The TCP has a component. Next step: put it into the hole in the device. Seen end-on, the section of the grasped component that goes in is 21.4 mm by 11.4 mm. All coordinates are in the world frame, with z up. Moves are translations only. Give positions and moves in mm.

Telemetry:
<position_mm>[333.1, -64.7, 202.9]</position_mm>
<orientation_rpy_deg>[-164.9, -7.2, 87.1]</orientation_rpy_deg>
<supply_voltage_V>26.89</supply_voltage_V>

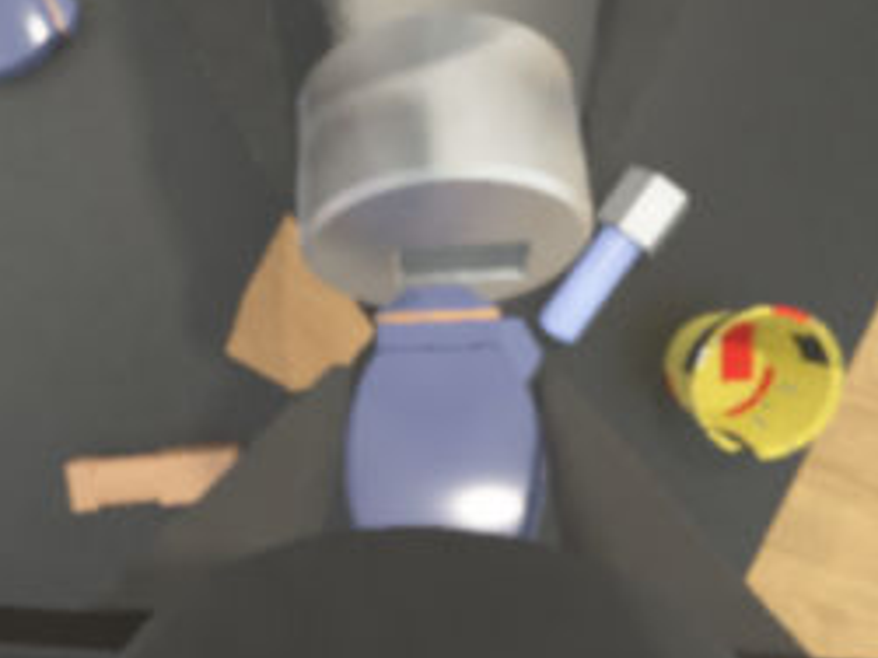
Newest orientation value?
[-164.9, -7.2, 87.1]
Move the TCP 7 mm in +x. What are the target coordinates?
[340.1, -64.7, 202.9]
